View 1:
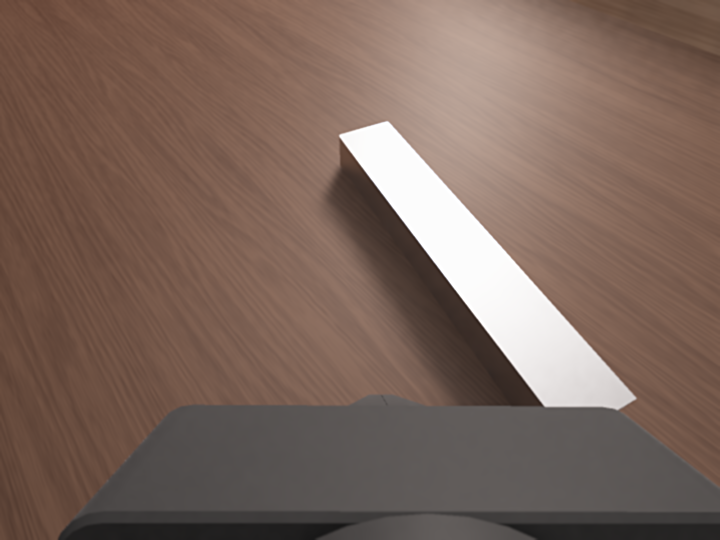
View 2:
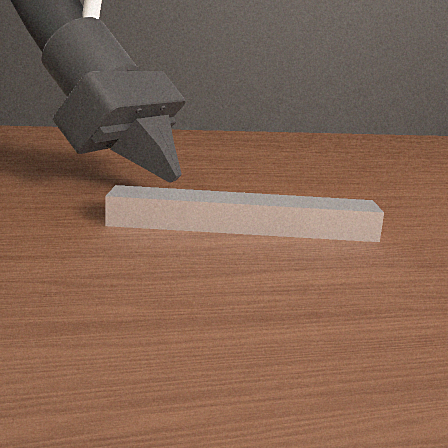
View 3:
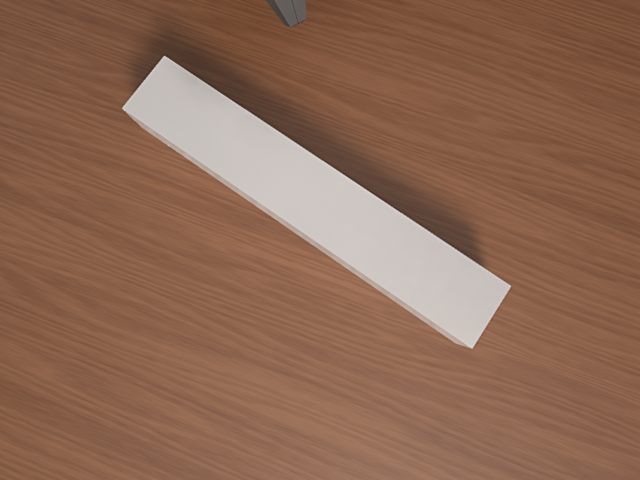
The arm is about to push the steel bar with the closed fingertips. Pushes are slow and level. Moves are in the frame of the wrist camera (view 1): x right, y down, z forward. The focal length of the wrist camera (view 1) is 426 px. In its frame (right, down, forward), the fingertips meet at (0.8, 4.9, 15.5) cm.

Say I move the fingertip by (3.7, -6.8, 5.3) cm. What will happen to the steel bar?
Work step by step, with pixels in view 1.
The push goes from (380, 405) to (451, 231).
In view 1, it goes mostly up.
The center of mass is at (448, 250). Projected to the push's height, it's at (451, 243).
The push's line passes through the center of mass.
Pushing up, through the center of mass, slides it with almost no turn.
Answer: It slides along with almost no turn.
